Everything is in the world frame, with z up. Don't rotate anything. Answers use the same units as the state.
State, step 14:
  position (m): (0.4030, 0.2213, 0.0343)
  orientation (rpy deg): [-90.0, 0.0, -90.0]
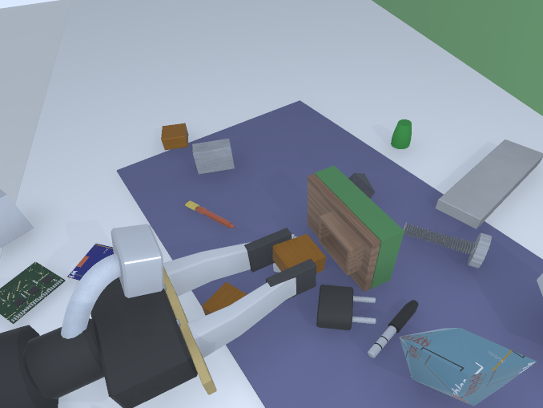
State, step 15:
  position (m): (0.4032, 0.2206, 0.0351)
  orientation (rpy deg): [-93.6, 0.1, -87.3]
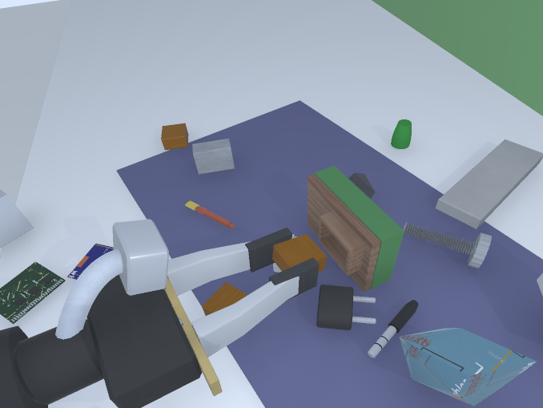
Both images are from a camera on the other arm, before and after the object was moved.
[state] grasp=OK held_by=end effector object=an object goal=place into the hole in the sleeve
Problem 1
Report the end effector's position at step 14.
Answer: (0.4030, 0.2213, 0.0343)
